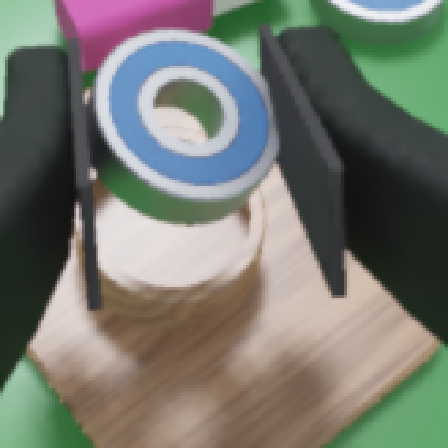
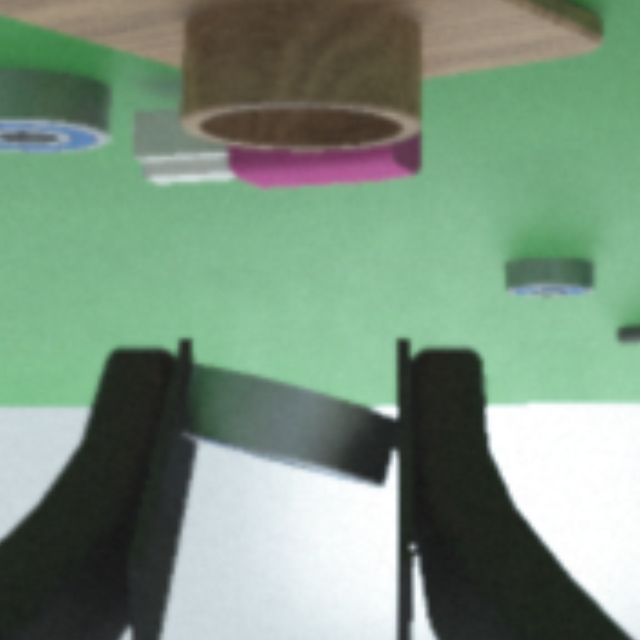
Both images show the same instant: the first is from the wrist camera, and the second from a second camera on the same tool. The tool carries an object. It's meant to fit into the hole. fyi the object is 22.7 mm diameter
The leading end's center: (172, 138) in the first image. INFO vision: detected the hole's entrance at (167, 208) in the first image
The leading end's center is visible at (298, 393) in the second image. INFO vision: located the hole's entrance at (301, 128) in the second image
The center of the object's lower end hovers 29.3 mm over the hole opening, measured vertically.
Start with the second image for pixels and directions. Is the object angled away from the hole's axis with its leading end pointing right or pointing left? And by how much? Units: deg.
right, 15°
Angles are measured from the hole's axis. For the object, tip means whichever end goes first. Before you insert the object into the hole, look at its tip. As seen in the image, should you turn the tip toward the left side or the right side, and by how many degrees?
The left side, 15 degrees
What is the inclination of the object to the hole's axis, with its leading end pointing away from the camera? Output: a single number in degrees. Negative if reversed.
1
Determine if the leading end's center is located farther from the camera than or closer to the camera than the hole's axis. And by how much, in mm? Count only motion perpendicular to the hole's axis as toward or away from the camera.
closer, 4.9 mm
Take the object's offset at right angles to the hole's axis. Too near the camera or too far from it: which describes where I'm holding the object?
Too near the camera.
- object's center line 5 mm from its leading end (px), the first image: (183, 118)
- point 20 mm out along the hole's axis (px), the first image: (169, 140)
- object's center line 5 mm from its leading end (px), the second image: (285, 441)
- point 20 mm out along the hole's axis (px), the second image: (298, 308)
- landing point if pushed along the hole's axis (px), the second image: (302, 119)
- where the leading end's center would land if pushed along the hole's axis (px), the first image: (169, 240)
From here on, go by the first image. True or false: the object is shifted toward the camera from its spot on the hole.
True
